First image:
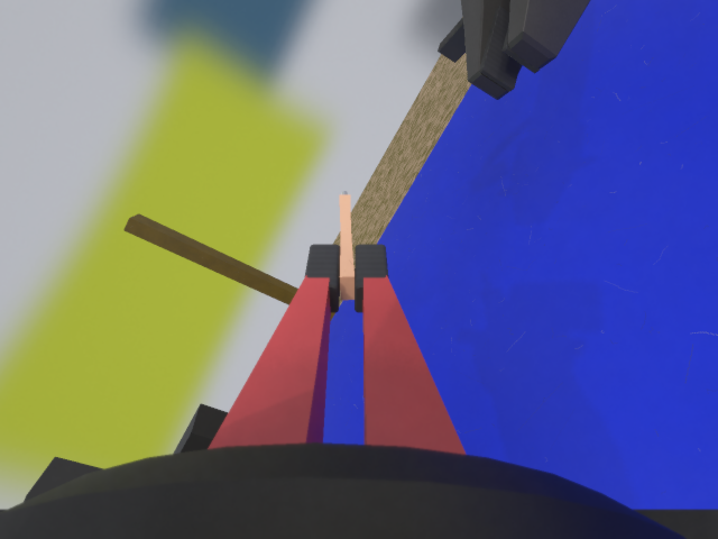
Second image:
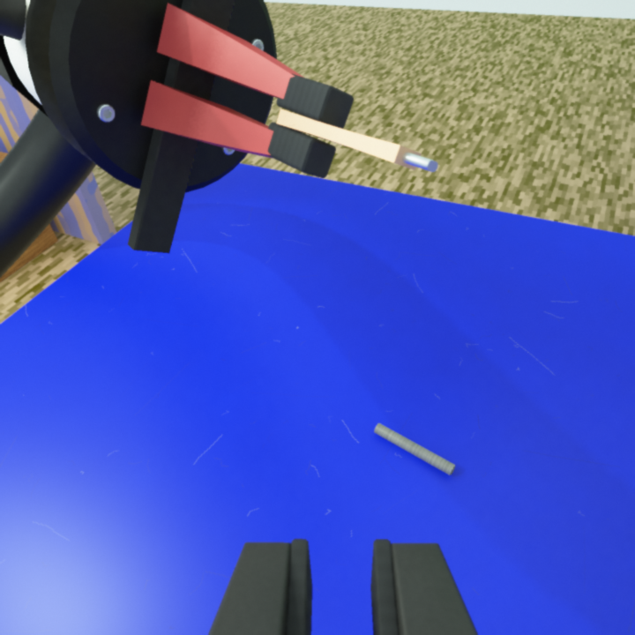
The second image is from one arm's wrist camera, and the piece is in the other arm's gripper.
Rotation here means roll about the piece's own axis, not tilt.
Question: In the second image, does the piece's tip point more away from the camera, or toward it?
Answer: toward
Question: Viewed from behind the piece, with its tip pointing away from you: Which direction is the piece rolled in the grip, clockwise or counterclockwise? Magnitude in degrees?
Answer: 0.0 deg
